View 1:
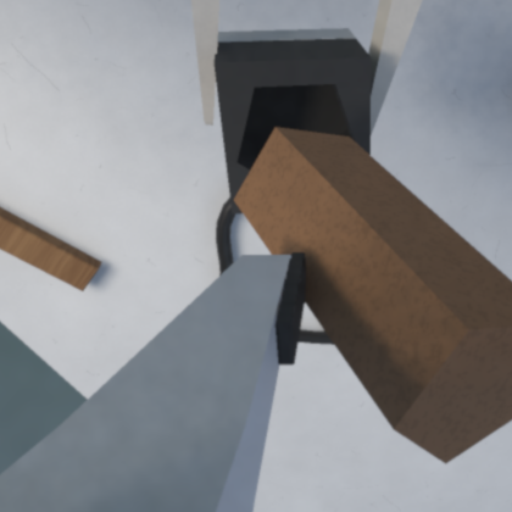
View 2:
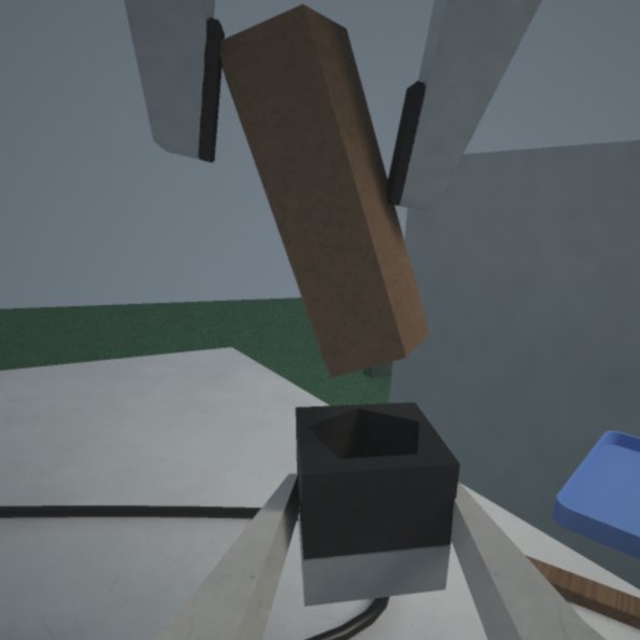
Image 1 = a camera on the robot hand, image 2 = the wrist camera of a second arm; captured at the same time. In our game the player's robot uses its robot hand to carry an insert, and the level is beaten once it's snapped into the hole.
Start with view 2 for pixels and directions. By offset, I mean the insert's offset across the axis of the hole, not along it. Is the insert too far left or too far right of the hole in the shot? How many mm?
Right, 1 mm
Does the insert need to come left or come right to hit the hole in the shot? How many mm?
Left, 1 mm
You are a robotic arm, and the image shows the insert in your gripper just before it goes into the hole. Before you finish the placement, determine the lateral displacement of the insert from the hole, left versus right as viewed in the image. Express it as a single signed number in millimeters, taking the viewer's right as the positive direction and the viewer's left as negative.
+1 mm
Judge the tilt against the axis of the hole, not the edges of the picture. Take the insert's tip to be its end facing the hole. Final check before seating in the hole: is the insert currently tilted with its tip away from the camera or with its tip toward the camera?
It is tilted with its tip 2.5° toward the camera.
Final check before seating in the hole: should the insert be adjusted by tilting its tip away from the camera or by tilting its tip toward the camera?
It should be adjusted by tilting its tip 2.5° away from the camera.
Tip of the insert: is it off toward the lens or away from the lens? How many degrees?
Toward the lens, 2.5°
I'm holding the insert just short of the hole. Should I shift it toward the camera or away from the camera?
I should shift it toward the camera.
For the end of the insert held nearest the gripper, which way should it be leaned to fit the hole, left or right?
right
